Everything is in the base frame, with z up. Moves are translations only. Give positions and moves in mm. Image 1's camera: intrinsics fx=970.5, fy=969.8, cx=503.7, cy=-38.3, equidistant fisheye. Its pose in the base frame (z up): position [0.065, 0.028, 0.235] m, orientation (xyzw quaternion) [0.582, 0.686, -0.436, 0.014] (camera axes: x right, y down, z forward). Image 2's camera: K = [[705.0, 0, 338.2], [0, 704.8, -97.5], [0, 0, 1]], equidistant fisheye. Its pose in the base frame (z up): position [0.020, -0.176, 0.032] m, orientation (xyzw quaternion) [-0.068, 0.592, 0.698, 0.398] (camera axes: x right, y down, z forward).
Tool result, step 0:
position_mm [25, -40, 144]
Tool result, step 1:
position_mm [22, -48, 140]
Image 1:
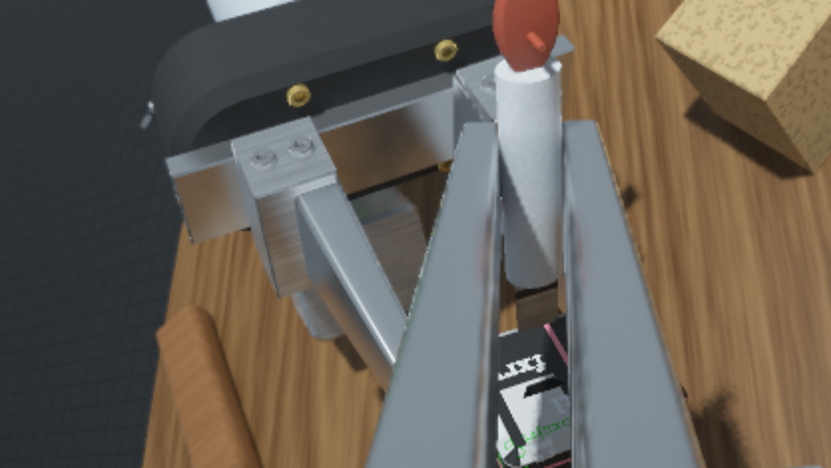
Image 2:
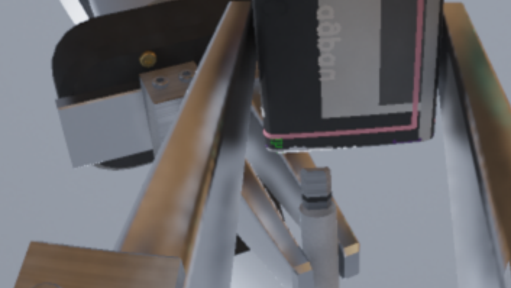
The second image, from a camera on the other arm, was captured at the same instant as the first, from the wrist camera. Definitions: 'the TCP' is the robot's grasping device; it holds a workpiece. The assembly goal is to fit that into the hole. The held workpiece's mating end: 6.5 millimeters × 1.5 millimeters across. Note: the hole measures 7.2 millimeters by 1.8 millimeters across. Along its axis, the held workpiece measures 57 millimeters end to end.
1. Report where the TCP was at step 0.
[25, -40, 144]
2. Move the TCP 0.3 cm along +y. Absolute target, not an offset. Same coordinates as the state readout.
[22, -45, 140]
